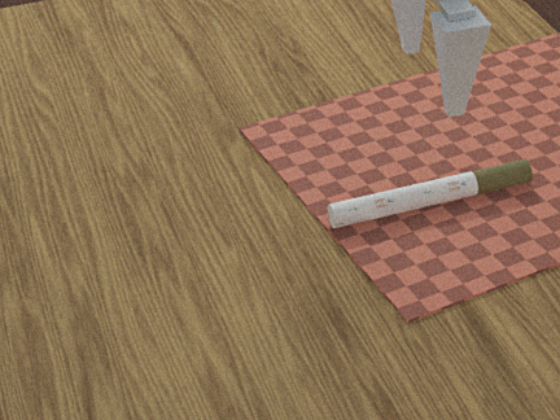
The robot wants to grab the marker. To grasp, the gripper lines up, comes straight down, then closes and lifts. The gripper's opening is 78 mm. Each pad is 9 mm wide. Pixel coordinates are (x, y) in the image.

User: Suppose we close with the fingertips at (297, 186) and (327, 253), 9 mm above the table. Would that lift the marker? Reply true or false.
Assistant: false
